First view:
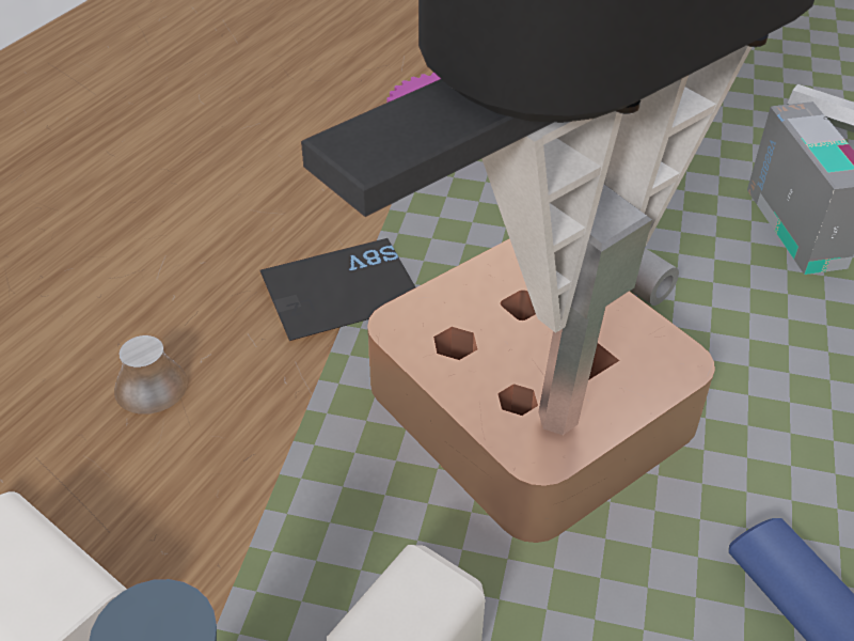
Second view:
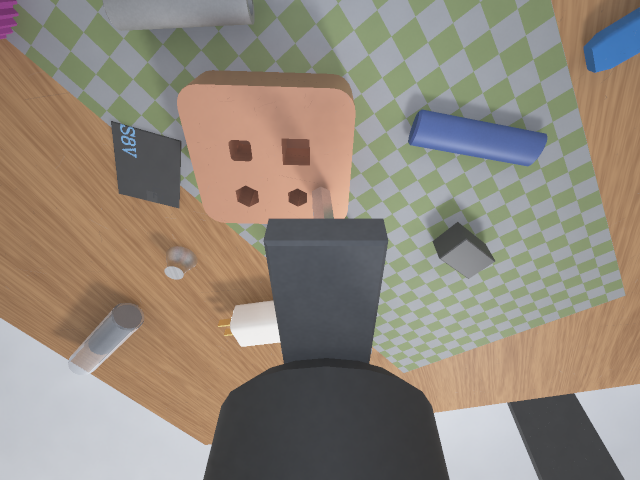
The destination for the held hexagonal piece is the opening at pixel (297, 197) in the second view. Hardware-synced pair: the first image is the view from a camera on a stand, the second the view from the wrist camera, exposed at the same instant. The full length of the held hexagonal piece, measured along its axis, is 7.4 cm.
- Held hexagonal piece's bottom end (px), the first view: (558, 418)
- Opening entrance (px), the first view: (517, 399)
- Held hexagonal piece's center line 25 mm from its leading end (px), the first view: (570, 359)
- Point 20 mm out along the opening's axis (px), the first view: (523, 348)
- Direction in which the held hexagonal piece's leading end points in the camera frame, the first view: [-0.02, 0.65, 0.76]
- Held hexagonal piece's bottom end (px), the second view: (320, 195)
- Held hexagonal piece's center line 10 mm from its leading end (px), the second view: (322, 206)
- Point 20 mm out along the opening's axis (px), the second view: (294, 219)
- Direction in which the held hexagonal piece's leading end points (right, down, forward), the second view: [-0.07, -0.67, 0.74]
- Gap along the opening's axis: 1.9 mm
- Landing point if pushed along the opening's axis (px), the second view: (321, 193)
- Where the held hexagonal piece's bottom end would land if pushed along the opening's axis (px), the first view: (557, 422)

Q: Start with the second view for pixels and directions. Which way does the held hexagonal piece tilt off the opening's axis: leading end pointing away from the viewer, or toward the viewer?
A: Toward

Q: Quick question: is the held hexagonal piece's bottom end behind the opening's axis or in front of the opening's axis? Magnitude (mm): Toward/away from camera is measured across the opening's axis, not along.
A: 3.9 mm in front

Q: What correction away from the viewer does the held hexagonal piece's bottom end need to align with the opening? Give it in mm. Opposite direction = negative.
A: 3.9

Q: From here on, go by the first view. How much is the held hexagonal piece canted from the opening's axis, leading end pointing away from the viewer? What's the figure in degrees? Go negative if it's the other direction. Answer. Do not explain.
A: 4

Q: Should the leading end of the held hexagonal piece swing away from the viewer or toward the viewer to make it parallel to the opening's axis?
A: Toward
